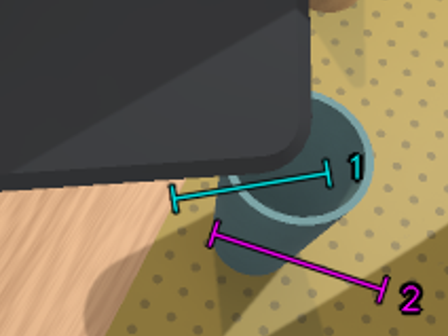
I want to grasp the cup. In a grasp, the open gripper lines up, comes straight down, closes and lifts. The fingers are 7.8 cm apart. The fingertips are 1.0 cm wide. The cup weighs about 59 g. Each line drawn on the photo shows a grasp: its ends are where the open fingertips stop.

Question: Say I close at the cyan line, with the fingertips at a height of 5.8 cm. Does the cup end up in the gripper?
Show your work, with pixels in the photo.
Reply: Open fingertips: [174, 198] and [327, 173]
Way in: a finger hits the cup at [355, 121].
Answer: No
